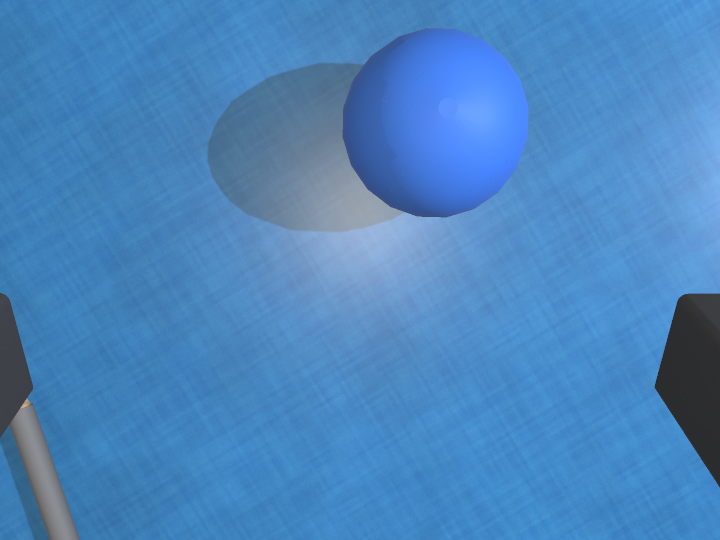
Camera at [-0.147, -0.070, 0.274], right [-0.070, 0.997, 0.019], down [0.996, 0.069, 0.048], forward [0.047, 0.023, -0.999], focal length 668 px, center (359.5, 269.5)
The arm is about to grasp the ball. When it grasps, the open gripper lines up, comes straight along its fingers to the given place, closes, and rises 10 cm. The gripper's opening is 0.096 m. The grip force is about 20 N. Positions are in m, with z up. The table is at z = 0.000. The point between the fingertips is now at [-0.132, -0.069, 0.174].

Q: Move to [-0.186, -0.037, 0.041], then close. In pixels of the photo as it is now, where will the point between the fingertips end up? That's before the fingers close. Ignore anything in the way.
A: [447, 131]

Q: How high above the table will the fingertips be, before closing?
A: 0.041 m

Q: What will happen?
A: It's held firmly, and lifts cleanly.

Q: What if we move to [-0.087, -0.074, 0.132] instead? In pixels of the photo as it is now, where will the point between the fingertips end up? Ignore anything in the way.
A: [308, 514]
